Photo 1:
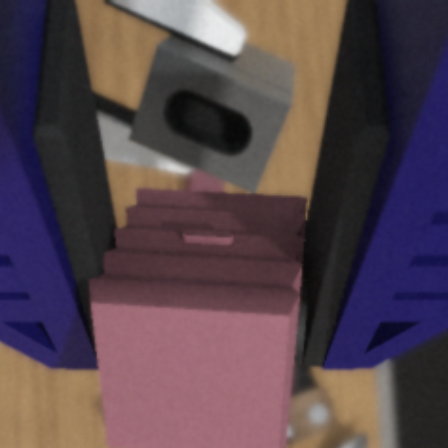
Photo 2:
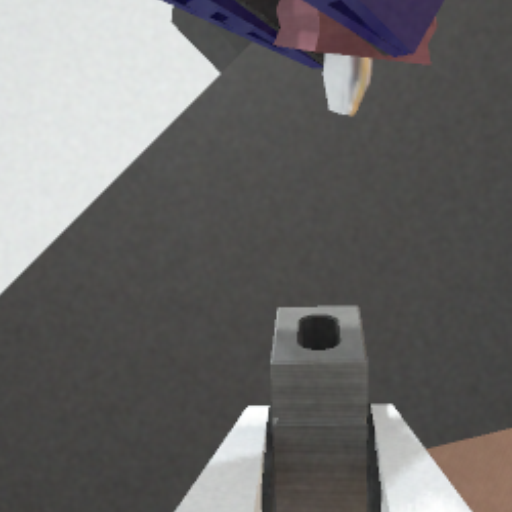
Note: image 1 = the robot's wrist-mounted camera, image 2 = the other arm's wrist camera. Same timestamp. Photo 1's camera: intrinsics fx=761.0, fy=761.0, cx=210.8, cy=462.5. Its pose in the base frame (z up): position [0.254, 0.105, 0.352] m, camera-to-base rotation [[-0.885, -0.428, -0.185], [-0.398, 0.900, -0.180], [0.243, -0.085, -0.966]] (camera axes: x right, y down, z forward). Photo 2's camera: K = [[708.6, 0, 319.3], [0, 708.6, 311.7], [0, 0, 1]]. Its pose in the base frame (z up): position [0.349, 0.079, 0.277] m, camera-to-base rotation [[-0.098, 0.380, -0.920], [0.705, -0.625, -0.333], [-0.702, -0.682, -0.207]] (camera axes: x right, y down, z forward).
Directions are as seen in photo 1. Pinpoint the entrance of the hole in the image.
(207, 123)

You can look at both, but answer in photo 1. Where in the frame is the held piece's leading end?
(227, 236)

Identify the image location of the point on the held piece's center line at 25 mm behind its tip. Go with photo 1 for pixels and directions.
(196, 362)

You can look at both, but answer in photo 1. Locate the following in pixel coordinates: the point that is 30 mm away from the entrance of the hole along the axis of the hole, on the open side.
(178, 178)

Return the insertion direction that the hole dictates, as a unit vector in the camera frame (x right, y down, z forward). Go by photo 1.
[0.10, -0.56, 0.82]

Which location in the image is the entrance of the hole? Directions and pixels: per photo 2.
(318, 331)

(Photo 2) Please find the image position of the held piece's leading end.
(341, 112)

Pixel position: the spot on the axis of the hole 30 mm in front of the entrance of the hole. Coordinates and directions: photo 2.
(315, 118)

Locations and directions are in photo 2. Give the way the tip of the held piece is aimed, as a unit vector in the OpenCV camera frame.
[-0.11, 0.93, 0.36]

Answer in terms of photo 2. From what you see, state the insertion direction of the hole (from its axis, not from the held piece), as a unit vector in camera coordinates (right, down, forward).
[0.01, 0.92, 0.38]

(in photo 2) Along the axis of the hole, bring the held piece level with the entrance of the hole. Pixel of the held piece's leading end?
(342, 311)

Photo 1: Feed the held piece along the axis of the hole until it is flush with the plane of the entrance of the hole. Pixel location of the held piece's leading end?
(245, 169)

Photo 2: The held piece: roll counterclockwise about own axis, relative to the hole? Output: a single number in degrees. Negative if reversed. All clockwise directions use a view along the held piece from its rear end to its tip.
20.3

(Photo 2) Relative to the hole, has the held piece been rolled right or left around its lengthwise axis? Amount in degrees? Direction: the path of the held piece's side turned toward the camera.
Right, 20.3 deg

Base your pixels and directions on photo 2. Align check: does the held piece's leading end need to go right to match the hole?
No

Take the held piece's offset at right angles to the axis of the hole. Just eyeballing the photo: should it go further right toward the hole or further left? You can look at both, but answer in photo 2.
It should go further left.

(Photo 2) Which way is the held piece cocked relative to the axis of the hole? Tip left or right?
Left

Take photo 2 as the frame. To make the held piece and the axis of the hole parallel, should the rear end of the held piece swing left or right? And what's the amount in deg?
Left, 7.2 deg

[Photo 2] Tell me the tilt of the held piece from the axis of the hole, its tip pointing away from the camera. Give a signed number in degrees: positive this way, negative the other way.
-1.5

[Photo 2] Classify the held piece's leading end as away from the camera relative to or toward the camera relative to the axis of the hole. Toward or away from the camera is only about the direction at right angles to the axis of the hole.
Away

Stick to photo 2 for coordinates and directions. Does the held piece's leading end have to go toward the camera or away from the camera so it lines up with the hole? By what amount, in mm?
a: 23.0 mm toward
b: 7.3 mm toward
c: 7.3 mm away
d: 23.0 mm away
b

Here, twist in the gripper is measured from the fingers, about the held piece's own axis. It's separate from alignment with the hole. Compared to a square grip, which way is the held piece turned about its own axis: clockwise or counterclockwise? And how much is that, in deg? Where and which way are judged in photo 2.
Clockwise, 0.1 deg

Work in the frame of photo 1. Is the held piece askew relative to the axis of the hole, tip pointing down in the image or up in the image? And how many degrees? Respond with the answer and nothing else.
Up, 7.2 deg

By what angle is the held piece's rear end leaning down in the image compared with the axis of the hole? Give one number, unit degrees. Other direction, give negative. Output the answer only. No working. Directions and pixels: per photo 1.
7.2
